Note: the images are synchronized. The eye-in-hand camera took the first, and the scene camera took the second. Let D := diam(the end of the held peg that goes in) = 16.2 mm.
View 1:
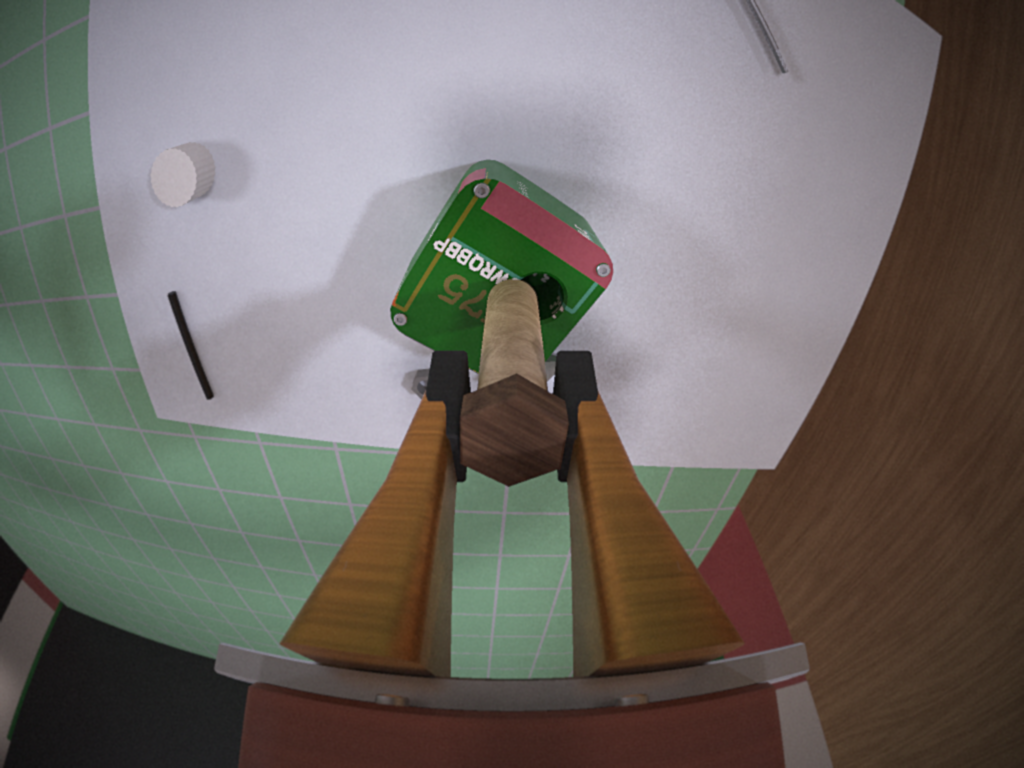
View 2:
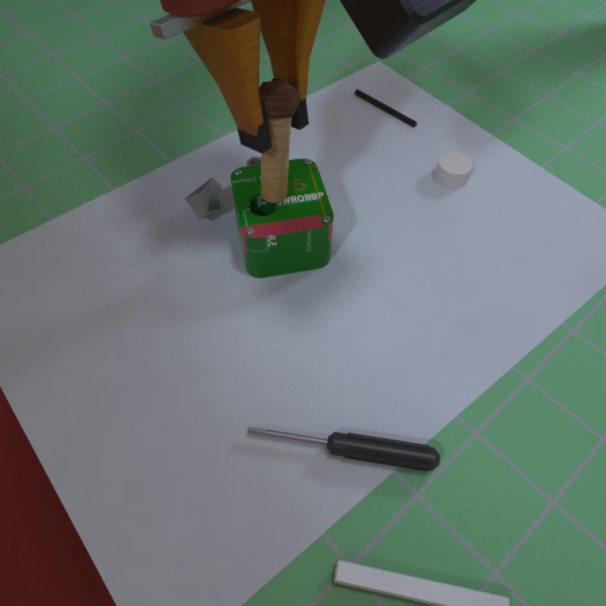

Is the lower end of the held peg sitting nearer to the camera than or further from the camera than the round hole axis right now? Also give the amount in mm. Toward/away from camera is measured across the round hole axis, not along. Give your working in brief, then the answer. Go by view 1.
View 1: tip at (512, 300), round hole at (538, 299)
View 2: tip at (273, 195), round hole at (263, 204)
Let g be the gap along the axis, d the offset away from view 1's camera, and s the offset to the right in view 1
s ≈ -8.6 mm
In view 1 it looks -1.1 mm out along the axis: 0.44 g + 0.9 d + 0.06 s = -1.1
In view 2 it looks 5.1 mm out along the axis: 0.7 g + 0.48 d - 0.53 s = 5.1
Solving: g = 1.8 mm, d = -1.5 mm
Final answer: nearer, 1.5 mm
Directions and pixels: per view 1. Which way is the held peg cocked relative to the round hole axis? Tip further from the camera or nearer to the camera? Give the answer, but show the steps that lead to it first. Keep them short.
If it were straight, the held peg would be seen about 26° from end-on
It's seen about 22° from end-on
Its back end leans 26 - 22 = 4° nearer to the camera, so its tip points further from the camera
Final answer: further
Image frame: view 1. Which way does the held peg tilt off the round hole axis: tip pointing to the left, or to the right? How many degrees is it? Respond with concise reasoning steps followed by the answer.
Tip at (512, 300)
50 mm back along its center line: (512, 380)
If it were straight, that would be at (518, 390)
The difference has a component of 4.5 px to the left
At about 4.21 px/mm, that's 4.5 / 4.21 = 1.1 mm
Its back end leans asin(1.1 / 50) = 1° that way, so its tip points to the right
Final answer: right, 1 deg
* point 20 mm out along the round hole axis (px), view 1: (543, 327)
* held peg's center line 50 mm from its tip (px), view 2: (276, 130)
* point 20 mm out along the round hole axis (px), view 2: (261, 180)
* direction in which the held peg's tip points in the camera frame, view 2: [-0.07, 0.54, 0.84]
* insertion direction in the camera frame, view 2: [-0.01, 0.56, 0.83]
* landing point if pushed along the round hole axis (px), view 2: (273, 197)
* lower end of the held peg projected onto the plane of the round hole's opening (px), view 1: (512, 297)
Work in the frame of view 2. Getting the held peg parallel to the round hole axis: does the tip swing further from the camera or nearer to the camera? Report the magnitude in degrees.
nearer, 1 deg
